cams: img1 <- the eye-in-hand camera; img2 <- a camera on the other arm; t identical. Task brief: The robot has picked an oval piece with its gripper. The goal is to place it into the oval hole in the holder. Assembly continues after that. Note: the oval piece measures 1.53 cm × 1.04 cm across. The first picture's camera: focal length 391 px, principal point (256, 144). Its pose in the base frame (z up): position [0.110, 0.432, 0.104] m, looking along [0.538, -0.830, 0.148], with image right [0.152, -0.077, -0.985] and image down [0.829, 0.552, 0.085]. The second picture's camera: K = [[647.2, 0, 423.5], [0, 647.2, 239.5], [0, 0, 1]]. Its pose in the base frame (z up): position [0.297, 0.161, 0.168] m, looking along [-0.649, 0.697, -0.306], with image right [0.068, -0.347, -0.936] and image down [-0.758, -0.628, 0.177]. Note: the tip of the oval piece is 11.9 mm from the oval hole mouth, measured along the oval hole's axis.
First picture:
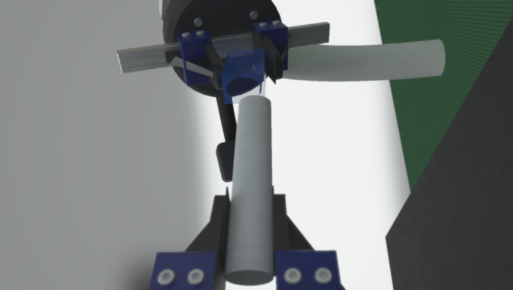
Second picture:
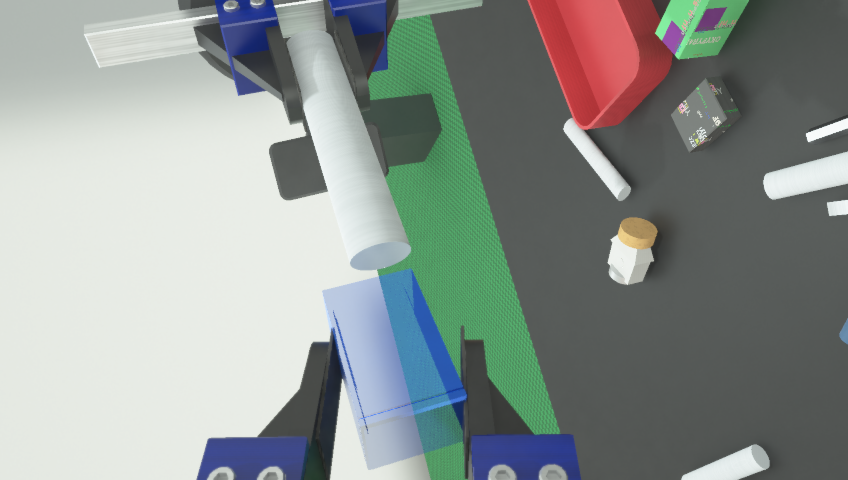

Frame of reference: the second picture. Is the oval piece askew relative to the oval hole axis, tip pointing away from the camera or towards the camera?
Away

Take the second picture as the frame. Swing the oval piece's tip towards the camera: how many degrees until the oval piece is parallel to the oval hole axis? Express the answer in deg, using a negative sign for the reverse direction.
11

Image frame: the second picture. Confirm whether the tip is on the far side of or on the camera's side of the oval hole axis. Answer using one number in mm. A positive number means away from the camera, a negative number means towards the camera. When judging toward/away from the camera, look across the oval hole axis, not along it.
-1

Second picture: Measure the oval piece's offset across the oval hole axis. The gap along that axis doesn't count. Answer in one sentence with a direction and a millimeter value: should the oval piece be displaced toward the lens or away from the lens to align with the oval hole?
It should be displaced 1 mm away from the lens.

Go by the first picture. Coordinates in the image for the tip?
(255, 103)

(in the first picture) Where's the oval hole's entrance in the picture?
(243, 89)

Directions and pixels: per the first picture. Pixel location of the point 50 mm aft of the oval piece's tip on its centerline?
(252, 186)

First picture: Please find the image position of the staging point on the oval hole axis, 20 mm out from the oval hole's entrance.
(241, 108)

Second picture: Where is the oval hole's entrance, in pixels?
(370, 302)

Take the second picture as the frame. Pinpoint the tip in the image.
(380, 256)

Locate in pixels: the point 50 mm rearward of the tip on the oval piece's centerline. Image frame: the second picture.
(334, 119)

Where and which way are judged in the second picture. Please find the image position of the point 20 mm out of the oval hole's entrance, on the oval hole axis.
(350, 246)

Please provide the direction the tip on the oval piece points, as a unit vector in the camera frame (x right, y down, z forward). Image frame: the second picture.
[0.30, 0.76, -0.57]

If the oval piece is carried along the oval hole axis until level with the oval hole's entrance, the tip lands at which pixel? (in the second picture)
(394, 290)

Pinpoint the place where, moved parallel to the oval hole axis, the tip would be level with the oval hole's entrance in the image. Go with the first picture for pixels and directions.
(255, 92)

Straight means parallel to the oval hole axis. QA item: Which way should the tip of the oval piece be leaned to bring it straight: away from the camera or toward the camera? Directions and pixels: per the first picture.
The tip should be leaned 11° away from the camera.

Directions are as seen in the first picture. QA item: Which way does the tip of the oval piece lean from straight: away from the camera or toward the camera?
The tip leans 11° toward the camera.
